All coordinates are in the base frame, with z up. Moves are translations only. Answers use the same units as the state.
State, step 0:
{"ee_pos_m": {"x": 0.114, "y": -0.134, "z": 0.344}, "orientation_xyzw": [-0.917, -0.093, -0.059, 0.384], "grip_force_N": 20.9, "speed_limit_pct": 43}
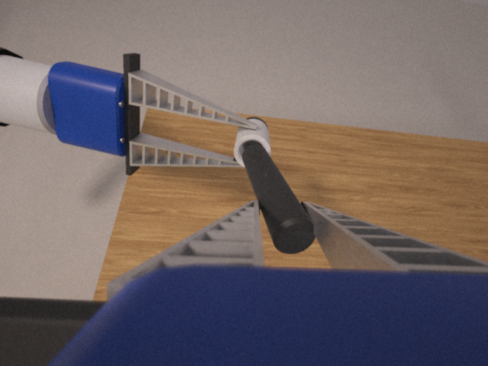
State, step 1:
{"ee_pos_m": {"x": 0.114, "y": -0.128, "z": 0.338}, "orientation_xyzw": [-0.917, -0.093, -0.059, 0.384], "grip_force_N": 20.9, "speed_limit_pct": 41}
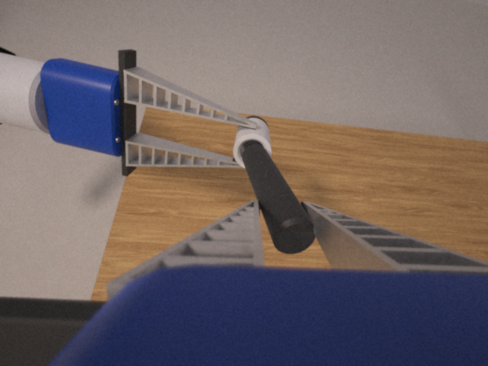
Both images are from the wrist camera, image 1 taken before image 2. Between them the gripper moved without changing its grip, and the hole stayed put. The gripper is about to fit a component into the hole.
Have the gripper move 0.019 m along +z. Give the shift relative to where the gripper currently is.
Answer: {"x": 0.000, "y": 0.000, "z": 0.019}
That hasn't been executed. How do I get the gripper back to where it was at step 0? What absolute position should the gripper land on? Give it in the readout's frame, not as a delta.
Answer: {"x": 0.114, "y": -0.134, "z": 0.344}
